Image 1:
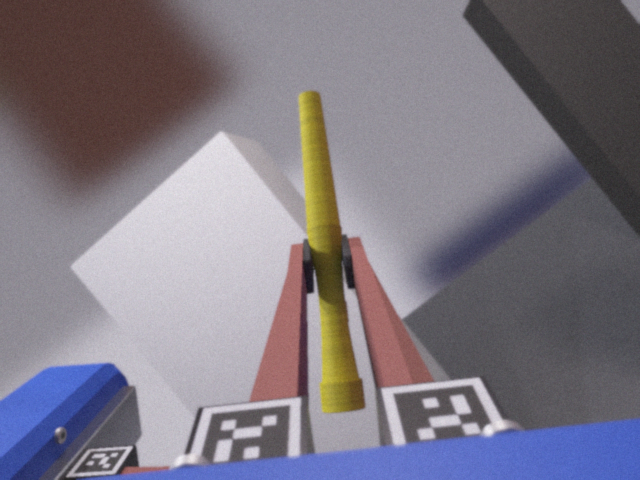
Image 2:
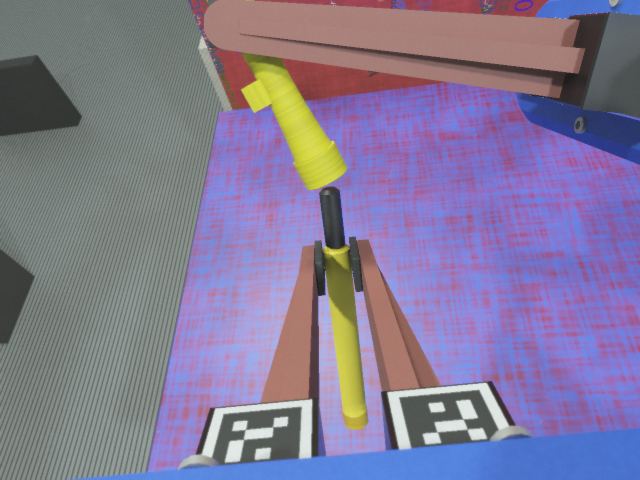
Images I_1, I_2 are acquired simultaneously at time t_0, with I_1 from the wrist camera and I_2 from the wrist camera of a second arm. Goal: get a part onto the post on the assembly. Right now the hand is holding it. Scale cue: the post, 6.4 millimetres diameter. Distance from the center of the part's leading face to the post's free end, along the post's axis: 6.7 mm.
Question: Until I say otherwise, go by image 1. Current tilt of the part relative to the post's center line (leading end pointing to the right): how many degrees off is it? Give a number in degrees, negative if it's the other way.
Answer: 1
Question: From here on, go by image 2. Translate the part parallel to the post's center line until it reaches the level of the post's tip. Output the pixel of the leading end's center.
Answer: [330, 201]
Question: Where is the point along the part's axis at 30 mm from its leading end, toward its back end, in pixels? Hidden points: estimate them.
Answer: [273, 77]
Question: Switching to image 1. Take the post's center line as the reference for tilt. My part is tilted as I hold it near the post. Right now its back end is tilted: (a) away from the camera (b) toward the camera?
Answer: a
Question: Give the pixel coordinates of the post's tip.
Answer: [393, 427]
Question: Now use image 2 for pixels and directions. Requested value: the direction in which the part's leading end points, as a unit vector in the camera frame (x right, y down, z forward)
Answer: [0.47, 0.82, 0.32]
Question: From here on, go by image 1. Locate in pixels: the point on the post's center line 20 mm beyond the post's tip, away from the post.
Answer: [386, 360]
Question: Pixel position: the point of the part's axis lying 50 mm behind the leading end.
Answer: [325, 240]
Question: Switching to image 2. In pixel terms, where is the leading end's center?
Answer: [327, 178]
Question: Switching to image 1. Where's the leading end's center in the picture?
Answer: [344, 410]
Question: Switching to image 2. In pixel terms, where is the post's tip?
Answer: [329, 188]
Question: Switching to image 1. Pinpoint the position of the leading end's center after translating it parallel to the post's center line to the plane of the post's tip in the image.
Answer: [346, 432]
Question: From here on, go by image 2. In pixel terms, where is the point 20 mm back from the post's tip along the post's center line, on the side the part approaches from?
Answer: [321, 122]
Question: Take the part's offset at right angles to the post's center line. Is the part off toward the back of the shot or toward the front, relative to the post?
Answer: Toward the front
